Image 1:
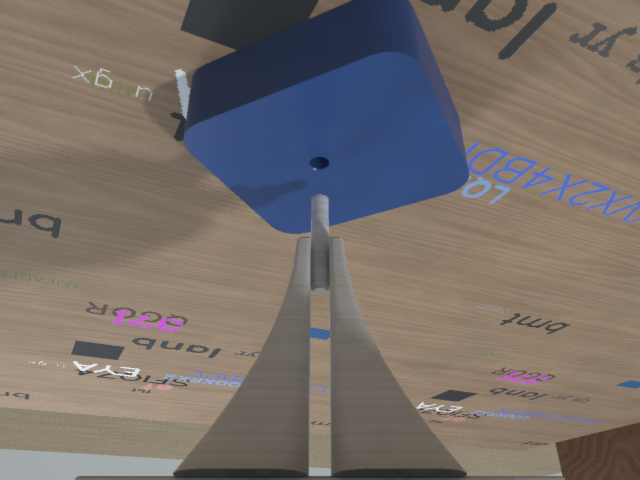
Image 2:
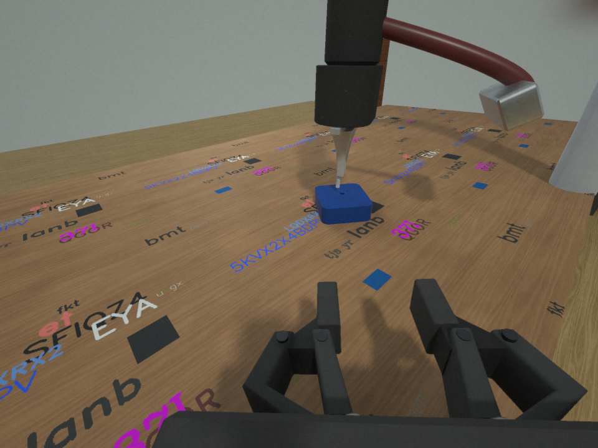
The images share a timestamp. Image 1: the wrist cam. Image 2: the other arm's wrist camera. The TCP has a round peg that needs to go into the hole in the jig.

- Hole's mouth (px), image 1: x=319, y=163
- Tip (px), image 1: x=320, y=197
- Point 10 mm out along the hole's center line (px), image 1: x=319, y=195
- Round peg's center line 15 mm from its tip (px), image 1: x=320, y=245
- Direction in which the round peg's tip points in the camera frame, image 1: [0.00, -0.84, 0.54]
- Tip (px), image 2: x=337, y=187
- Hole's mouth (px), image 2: x=342, y=193
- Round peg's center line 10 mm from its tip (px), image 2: x=338, y=179
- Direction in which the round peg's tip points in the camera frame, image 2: [-0.01, 0.85, 0.53]
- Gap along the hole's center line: 6.7 mm
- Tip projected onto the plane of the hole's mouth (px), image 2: x=337, y=192
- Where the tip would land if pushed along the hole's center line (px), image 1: x=319, y=176

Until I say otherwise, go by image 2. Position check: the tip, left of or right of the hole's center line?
Left

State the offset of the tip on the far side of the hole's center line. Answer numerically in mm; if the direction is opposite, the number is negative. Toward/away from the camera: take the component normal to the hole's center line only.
1.1

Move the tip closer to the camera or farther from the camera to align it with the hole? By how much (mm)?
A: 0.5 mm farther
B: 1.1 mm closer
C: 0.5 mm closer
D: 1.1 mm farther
B
